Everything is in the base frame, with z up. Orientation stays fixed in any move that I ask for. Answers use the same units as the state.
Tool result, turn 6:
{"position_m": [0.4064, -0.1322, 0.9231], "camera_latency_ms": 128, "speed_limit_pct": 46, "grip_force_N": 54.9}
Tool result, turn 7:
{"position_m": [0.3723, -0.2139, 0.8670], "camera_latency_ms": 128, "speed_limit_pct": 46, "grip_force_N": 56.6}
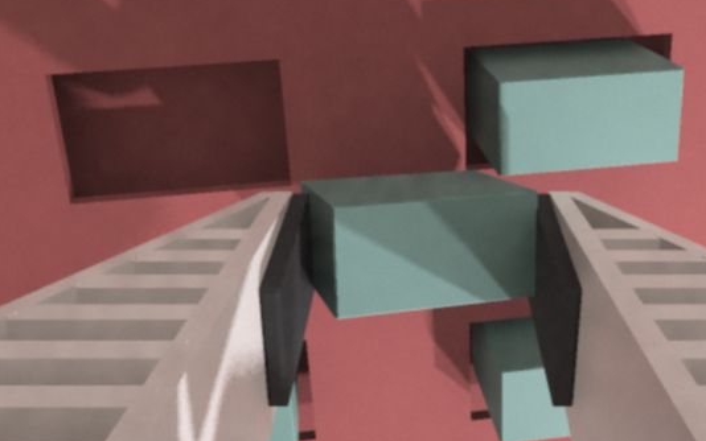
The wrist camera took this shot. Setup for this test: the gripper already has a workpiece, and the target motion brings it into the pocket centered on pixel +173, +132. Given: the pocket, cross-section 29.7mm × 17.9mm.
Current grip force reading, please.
56.6 N

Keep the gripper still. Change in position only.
[0.0000, 0.0000, 0.0000]
